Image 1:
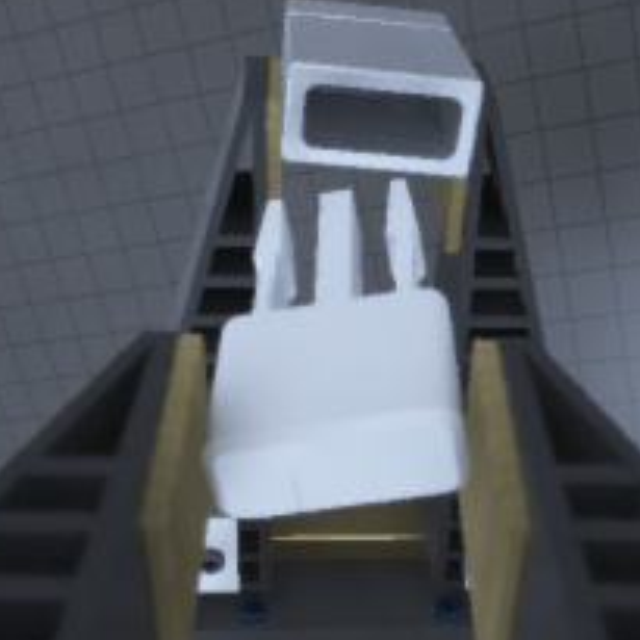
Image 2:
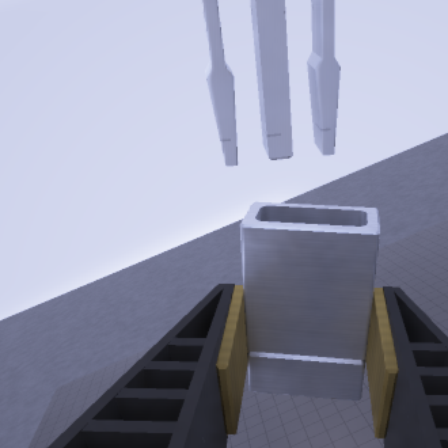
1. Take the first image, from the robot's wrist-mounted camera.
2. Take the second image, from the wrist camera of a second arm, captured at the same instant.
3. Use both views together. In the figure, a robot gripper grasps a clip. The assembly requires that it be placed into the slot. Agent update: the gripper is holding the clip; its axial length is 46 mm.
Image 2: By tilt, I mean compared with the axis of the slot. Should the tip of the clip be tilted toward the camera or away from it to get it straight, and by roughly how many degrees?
Toward the camera, 5.6°
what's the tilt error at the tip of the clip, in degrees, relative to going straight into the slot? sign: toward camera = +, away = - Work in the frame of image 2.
-5.6°
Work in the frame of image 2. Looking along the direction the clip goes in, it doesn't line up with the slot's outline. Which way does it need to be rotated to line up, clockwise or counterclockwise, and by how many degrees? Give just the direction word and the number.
clockwise 17.0
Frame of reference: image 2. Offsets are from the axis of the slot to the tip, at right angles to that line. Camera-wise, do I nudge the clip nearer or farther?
farther
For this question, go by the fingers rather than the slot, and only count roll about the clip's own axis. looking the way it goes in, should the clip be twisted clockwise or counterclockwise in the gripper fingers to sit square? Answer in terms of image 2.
clockwise
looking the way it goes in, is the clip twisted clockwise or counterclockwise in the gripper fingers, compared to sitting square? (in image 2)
counterclockwise
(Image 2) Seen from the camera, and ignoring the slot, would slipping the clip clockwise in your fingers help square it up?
Yes
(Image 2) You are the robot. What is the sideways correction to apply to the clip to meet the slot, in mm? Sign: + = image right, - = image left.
+6 mm
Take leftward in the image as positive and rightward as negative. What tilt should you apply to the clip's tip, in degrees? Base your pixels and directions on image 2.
3.3°
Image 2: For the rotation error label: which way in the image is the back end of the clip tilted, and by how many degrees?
Left, 3.3°
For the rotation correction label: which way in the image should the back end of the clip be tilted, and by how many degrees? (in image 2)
Right, 3.3°
